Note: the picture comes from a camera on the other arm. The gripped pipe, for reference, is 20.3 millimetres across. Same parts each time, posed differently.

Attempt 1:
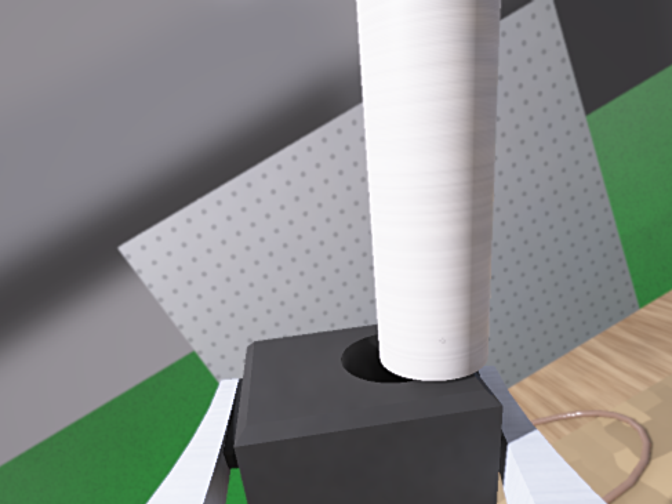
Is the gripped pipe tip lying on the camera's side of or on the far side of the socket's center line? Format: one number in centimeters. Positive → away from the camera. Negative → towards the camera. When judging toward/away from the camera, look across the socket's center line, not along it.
-0.1

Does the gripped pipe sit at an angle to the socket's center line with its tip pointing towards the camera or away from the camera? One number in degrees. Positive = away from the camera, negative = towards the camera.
-1.9

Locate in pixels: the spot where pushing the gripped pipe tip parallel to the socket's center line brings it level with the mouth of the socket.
(433, 356)

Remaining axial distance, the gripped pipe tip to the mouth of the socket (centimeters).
0.0 cm

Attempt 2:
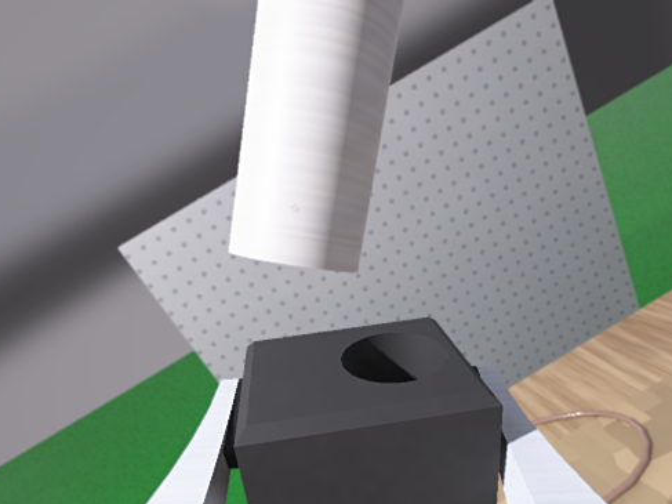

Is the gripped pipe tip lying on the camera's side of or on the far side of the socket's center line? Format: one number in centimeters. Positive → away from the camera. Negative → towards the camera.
-1.0

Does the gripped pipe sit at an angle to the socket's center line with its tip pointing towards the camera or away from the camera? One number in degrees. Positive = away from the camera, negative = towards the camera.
-14.5

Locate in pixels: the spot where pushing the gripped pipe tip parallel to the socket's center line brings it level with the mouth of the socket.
(312, 389)

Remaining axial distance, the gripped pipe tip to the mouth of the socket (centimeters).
2.4 cm

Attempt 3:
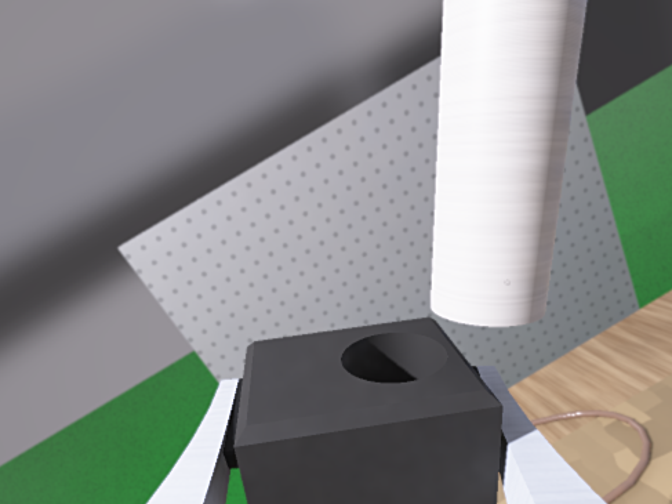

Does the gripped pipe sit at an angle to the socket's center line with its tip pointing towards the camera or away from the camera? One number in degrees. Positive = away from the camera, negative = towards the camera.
-5.0

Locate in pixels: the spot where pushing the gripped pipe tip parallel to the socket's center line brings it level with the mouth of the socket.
(484, 349)

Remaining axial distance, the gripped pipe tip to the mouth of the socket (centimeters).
0.9 cm

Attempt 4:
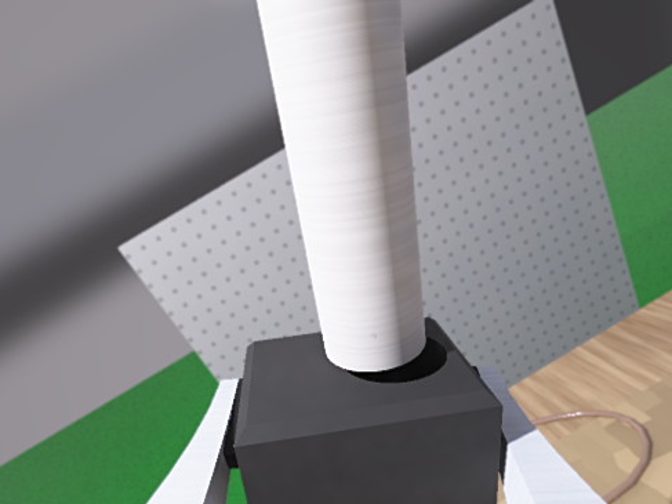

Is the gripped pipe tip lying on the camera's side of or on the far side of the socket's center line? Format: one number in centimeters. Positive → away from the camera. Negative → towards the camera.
0.3

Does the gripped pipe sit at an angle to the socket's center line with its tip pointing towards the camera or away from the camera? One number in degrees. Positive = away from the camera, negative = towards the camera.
4.3

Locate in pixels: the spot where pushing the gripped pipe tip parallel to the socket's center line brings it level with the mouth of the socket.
(375, 348)

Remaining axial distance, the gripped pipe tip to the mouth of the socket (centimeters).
0.1 cm

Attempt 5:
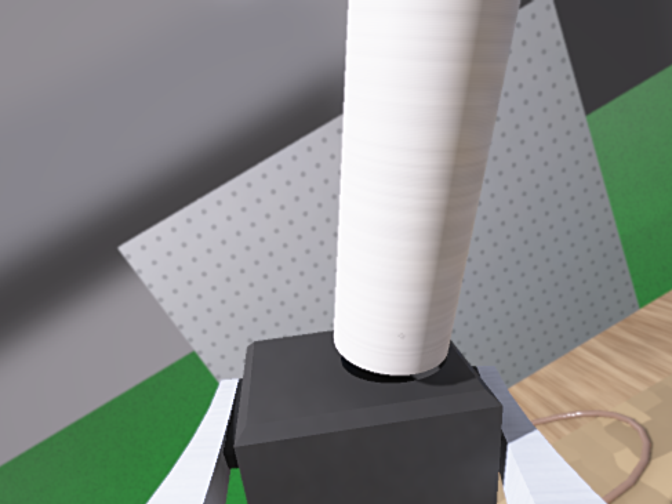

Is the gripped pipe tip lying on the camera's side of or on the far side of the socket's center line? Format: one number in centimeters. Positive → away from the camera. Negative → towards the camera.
-0.7

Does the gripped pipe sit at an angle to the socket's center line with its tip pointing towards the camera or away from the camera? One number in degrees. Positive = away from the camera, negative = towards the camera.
7.3

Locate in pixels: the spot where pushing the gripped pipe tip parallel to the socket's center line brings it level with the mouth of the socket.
(392, 372)

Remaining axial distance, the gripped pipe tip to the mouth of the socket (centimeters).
0.7 cm

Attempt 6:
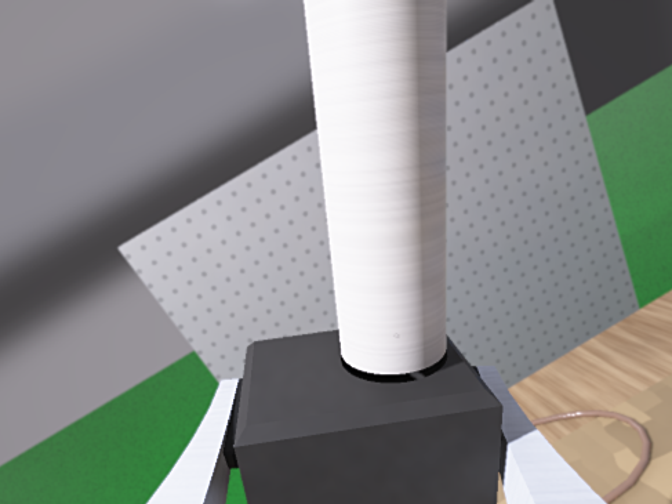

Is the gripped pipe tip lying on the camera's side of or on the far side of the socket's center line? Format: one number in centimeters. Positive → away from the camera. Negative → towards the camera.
0.0

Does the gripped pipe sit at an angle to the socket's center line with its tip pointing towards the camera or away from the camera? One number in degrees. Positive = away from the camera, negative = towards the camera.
0.0

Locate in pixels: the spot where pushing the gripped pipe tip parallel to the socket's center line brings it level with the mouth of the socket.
(393, 355)

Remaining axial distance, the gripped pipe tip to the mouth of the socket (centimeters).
0.2 cm

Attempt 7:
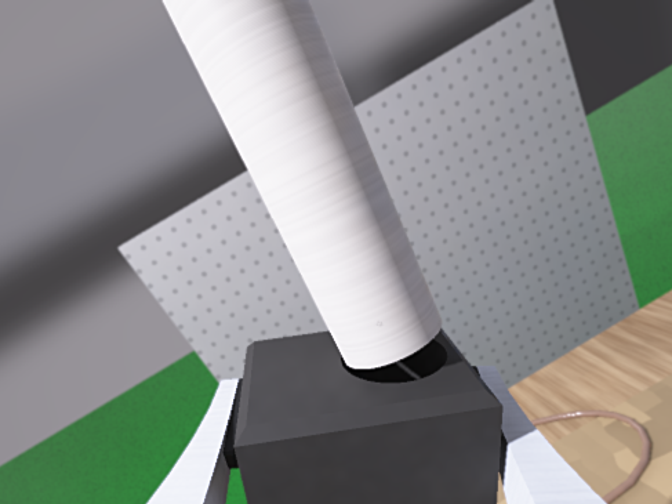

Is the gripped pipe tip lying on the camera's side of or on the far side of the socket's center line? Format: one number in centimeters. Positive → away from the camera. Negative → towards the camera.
0.0

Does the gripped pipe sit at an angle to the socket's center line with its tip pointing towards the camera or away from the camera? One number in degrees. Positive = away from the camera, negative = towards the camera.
-3.1

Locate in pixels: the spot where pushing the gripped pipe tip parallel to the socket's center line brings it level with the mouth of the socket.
(393, 355)

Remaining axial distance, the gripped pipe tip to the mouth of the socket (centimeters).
0.4 cm

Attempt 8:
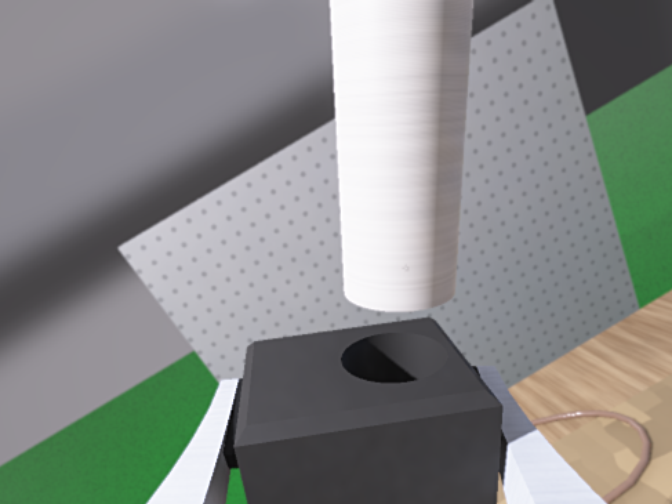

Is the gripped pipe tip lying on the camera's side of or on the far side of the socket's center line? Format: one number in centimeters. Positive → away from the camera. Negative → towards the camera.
0.0

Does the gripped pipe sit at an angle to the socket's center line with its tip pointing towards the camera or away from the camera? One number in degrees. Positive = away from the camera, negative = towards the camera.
0.6

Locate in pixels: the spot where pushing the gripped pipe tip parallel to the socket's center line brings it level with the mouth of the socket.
(402, 354)

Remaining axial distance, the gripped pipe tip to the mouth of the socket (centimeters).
1.4 cm
